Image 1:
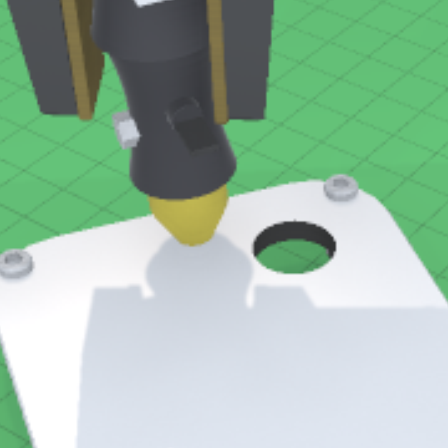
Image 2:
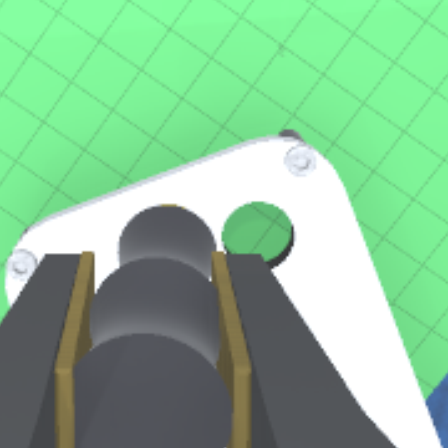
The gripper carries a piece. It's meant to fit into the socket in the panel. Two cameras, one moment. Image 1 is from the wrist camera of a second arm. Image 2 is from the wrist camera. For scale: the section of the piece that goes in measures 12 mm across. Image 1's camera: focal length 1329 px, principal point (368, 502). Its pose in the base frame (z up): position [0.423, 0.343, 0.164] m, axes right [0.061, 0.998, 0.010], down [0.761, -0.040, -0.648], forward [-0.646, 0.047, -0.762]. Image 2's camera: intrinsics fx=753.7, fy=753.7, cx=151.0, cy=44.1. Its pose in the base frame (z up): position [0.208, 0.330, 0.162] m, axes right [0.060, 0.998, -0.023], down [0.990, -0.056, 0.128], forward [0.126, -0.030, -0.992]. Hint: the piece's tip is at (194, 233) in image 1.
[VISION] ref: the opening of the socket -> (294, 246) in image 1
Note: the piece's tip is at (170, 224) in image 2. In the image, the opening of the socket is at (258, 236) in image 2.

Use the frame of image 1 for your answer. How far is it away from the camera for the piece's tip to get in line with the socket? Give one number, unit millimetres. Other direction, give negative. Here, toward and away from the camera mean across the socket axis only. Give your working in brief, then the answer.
Image 1: leading end at (194, 233), socket at (294, 246)
Image 2: leading end at (170, 224), socket at (258, 236)
Let g be the gap along the axis, d the offset away from image 1's camera, and s the offset to the right in image 1
s ≈ -15.1 mm
In image 1 it looks 2.5 mm out along the axis: 0.78 g + 0.62 d + 0.03 s = 2.5
In image 2 it looks -6.1 mm out along the axis: 0.38 g - 0.91 d + 0.18 s = -6.1
Solving: g = 0.6 mm, d = 4.0 mm
Answer: -4.0
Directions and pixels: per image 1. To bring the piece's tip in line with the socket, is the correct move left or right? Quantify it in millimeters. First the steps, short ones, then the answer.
Leading end at (194, 233), socket at (294, 246)
Gap along the axis ≈ 0.6 mm
Pushed straight in, it lands at (195, 236)
Its miss has a component of 98.0 px left
Scale that way ≈ 6.47 px/mm
Offset = 98.0 / 6.47 = 15.1 mm
Answer: Right, 15.1 mm
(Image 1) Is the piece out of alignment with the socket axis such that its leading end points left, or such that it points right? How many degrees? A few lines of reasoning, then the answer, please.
Leading end at (194, 233)
30 mm back along its center line: (164, 59)
If it were straight, that would be at (175, 59)
The difference has a component of 11.1 px left
At about 7.3 px/mm, that's 11.1 / 7.3 = 1.5 mm
Its back end leans asin(1.5 / 30) = 3° that way, so its leading end points right
Answer: Right, 3°
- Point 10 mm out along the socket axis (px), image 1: (292, 193)
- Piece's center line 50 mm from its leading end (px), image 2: (149, 389)
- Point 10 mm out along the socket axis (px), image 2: (265, 260)
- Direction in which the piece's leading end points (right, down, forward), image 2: [0.07, -0.13, 0.99]
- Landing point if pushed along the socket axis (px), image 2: (170, 223)
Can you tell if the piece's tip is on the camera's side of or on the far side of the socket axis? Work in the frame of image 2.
Camera's side
